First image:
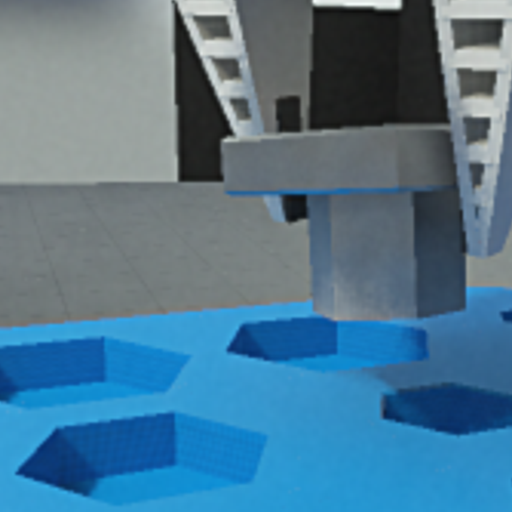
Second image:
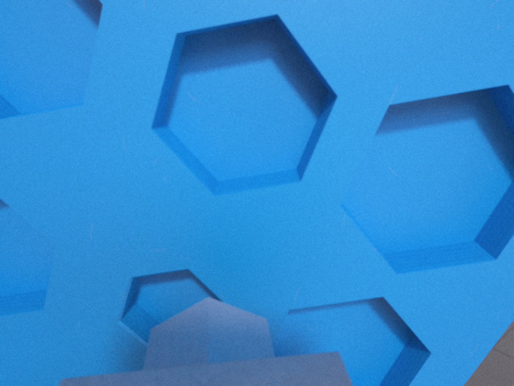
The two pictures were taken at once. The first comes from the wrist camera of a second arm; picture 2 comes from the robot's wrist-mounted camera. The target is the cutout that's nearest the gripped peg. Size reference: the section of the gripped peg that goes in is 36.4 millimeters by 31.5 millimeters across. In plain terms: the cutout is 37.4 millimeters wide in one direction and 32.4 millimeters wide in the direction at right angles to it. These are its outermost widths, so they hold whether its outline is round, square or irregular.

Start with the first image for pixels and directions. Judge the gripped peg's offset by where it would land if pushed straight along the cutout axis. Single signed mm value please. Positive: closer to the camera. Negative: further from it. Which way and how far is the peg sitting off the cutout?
-5.7
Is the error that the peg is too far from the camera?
Yes
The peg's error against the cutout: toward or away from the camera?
Away
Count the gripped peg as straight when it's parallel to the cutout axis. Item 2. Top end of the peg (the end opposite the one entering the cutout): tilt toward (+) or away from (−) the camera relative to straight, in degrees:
-6°
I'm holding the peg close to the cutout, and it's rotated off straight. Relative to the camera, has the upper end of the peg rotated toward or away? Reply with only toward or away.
away
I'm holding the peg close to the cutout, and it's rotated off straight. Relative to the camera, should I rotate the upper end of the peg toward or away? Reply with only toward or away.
toward
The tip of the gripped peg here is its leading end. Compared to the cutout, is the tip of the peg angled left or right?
Right.
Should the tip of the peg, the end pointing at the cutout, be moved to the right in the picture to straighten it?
No
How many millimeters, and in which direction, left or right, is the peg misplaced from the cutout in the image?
16.1 mm, left
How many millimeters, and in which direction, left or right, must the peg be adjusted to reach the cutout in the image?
16.1 mm, right
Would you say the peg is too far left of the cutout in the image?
Yes
